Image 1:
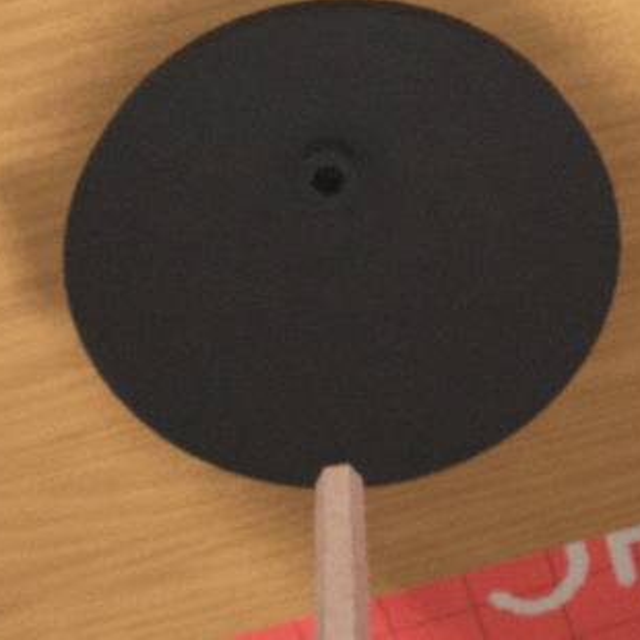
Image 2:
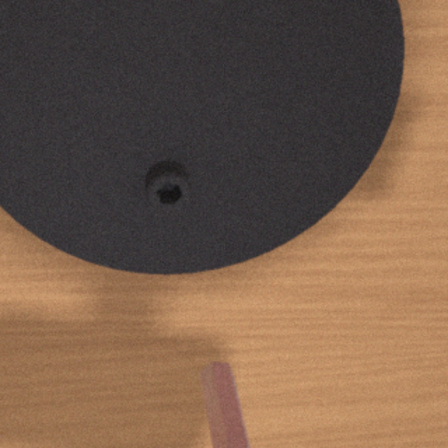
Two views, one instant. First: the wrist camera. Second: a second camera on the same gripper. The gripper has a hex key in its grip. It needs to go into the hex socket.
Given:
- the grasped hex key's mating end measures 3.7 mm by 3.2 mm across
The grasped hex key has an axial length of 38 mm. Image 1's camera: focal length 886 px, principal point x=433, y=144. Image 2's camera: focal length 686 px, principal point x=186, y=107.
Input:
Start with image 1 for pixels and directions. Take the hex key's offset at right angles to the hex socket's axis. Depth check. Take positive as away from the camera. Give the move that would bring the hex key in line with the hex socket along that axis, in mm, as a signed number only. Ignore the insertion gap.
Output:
-4.7

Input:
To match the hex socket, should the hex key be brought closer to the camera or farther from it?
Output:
Closer
